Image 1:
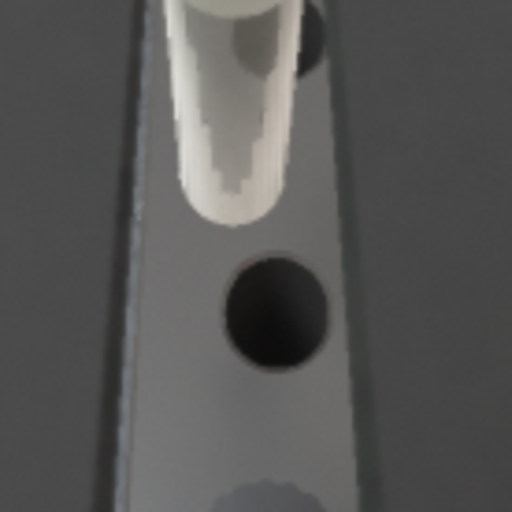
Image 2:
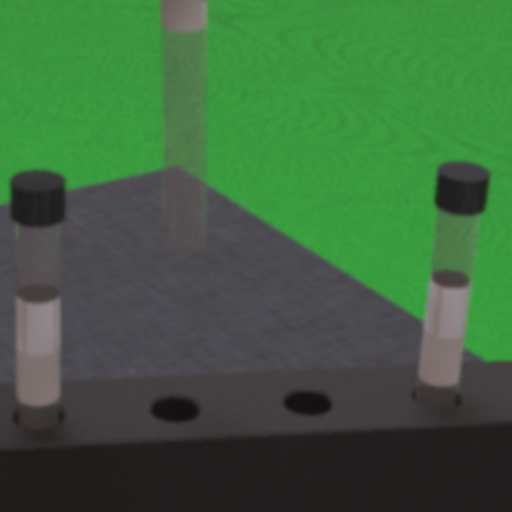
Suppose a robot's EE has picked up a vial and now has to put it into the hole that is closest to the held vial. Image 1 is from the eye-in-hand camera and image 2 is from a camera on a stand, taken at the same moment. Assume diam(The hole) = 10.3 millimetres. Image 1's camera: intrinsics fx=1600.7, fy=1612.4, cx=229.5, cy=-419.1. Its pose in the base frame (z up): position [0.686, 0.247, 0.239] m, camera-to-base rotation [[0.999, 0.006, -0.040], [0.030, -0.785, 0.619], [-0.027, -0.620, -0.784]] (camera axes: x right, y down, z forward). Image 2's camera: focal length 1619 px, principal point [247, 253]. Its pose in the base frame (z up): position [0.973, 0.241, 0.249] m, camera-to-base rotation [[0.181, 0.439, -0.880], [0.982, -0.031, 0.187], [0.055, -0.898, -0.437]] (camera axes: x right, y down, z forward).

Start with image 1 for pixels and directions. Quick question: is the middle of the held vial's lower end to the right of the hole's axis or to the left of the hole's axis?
Left
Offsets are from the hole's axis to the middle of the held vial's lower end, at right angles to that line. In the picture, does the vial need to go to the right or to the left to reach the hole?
It needs to go to the right.
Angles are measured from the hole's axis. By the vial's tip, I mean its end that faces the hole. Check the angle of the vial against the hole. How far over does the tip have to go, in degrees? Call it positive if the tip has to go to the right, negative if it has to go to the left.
+2°
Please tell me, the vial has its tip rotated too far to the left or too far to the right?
Too far to the left.
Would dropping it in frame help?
Yes
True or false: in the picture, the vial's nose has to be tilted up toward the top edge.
False
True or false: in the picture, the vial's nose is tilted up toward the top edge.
True
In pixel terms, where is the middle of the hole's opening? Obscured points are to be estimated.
[276, 310]
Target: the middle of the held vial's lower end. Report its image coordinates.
[232, 173]
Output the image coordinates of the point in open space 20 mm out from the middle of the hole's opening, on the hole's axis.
[275, 250]
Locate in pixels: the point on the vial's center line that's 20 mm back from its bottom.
[233, 94]
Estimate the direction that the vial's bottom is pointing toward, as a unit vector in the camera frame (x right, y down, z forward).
[0.00, 0.58, 0.82]
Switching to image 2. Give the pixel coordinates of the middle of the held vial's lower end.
[185, 244]
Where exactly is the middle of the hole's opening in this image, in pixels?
[175, 408]
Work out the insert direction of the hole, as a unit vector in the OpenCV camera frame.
[-0.06, 0.90, 0.44]
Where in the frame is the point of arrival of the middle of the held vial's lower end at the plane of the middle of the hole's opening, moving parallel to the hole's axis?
[179, 399]
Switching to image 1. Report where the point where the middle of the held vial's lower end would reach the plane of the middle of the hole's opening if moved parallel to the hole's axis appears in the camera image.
[242, 295]
